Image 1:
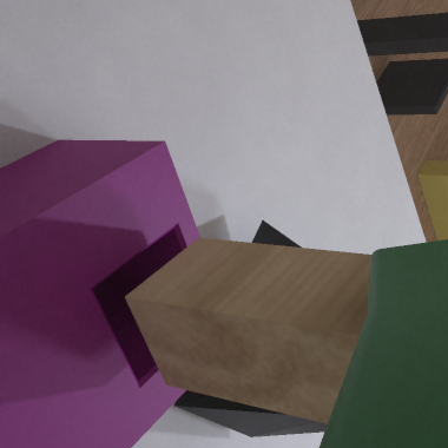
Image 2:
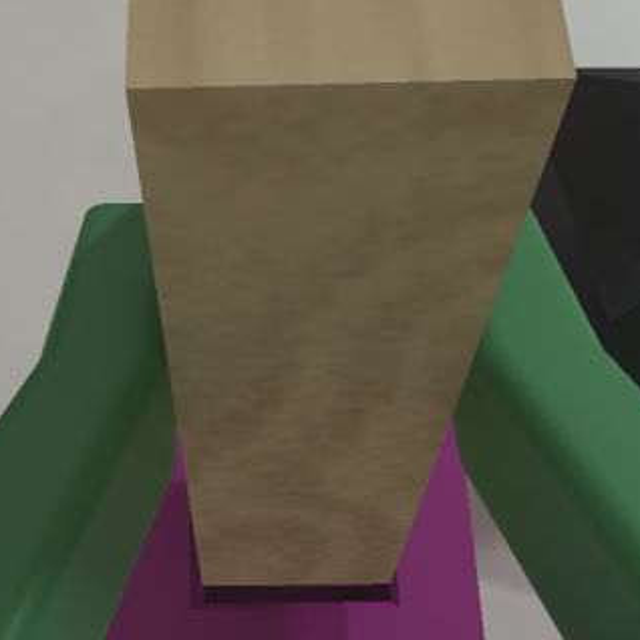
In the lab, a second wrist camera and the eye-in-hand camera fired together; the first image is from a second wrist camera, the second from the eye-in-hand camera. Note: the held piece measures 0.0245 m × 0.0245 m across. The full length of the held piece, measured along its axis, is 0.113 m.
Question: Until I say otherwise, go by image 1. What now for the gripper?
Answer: It's lined up and straight, so slide it straight in.
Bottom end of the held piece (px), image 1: (182, 310)
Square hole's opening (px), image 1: (159, 304)
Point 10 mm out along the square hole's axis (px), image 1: (191, 309)
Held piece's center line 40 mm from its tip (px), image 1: (331, 335)
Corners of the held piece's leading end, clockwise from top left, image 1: (124, 296), (199, 237), (229, 320), (165, 384)
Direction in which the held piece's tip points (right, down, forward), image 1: [-0.89, -0.11, 0.45]
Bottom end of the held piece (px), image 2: (292, 492)
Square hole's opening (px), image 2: (290, 504)
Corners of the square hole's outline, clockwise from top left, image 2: (197, 417), (376, 414), (391, 600), (197, 602)
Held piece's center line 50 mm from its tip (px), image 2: (303, 342)
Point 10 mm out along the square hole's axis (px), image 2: (292, 482)
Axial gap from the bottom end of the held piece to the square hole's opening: 0.80 cm
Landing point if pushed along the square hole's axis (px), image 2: (291, 509)
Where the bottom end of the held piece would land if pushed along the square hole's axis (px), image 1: (157, 305)
